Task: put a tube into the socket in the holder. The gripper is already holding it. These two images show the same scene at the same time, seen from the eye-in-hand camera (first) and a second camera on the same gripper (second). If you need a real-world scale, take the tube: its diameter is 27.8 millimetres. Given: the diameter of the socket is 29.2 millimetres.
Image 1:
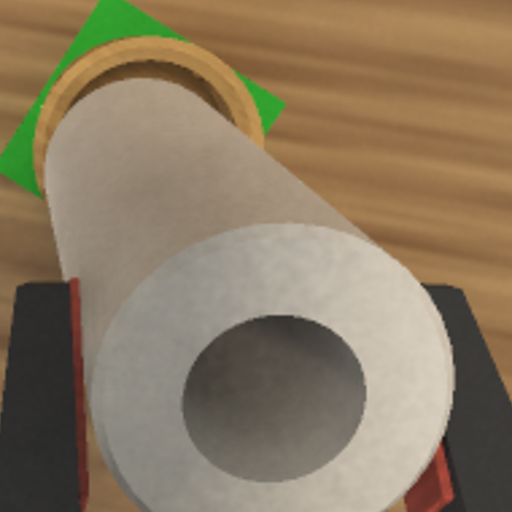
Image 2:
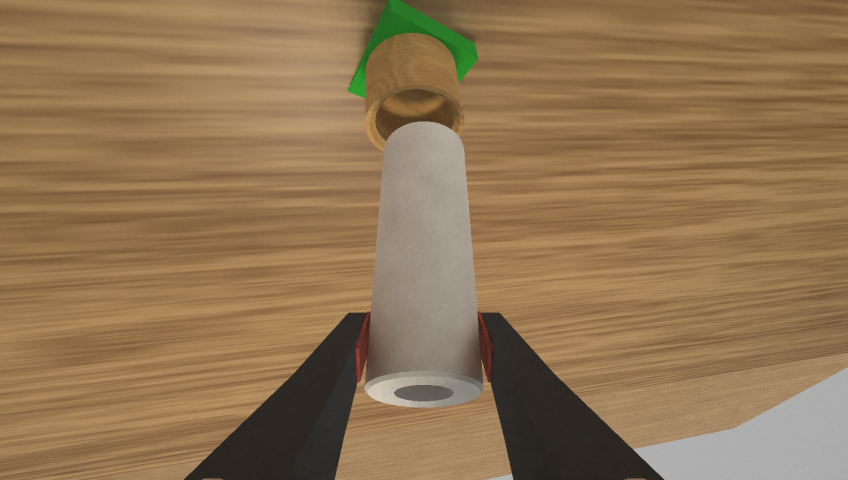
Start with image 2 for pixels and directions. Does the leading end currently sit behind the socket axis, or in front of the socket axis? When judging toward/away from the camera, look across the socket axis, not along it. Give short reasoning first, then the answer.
Leading end at (424, 153), socket at (415, 125)
Gap along the axis ≈ 15.1 mm
Pushed straight in, it lands at (421, 122)
Its miss has a component of 2.6 px toward the viewer
Scale that way ≈ 2.03 px/mm
Offset = 2.6 / 2.03 = 1.3 mm
=> In front
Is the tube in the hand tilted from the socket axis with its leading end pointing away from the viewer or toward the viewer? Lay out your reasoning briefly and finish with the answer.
If it were straight, the tube would be seen about 48° from end-on
It's seen about 43° from end-on
Its back end leans 48 - 43 = 5° toward the viewer, so its leading end points away from the viewer
=> Away
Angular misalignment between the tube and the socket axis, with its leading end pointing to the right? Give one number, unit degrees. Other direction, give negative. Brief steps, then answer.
Leading end at (424, 153)
50 mm back along its center line: (424, 279)
If it were straight, that would be at (436, 286)
The difference has a component of 11.7 px to the left
At about 3.56 px/mm, that's 11.7 / 3.56 = 3.3 mm
Its back end leans asin(3.3 / 50) = 4° that way, so its leading end points to the right
=> 4
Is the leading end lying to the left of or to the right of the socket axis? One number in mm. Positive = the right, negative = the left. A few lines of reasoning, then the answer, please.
Leading end at (424, 153), socket at (415, 125)
Gap along the axis ≈ 15.1 mm
Pushed straight in, it lands at (421, 122)
Its miss has a component of 6.2 px to the right
Scale that way ≈ 2.73 px/mm
Offset = 6.2 / 2.73 = 2.3 mm
=> 2.3
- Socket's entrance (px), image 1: (147, 152)
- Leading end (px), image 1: (138, 172)
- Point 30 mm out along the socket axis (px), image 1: (162, 176)
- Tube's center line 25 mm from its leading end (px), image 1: (164, 216)
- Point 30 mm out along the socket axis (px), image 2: (420, 191)
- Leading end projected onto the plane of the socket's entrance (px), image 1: (133, 161)
